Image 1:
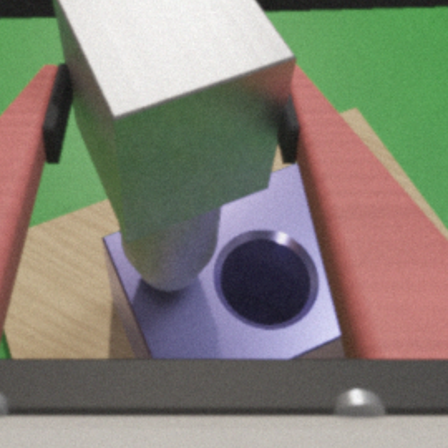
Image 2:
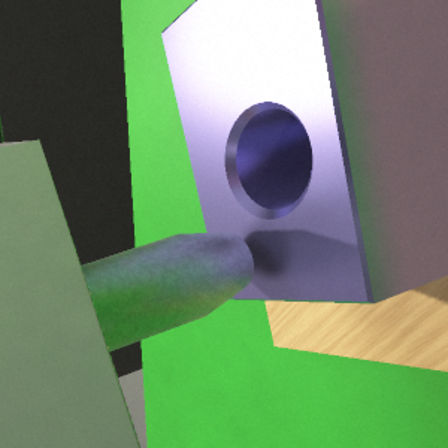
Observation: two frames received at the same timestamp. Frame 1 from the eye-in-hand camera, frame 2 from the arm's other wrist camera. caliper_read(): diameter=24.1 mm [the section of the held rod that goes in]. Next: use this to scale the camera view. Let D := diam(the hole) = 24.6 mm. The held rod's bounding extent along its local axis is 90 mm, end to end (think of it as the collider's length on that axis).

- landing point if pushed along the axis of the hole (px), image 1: [169, 269]
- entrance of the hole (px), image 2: [264, 163]
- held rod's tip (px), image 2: [231, 261]
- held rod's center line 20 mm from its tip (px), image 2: [169, 282]

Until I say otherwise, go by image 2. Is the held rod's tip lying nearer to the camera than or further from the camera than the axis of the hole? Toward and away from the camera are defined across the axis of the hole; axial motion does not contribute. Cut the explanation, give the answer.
further
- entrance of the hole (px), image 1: [266, 277]
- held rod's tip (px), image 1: [169, 260]

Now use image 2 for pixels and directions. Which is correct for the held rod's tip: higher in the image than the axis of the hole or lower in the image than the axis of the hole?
lower

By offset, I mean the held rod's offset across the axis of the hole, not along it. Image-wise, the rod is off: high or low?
Low

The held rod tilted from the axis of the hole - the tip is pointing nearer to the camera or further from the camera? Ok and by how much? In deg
0 degrees
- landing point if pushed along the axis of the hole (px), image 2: [248, 255]
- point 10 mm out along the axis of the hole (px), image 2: [230, 173]
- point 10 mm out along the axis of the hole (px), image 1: [270, 261]
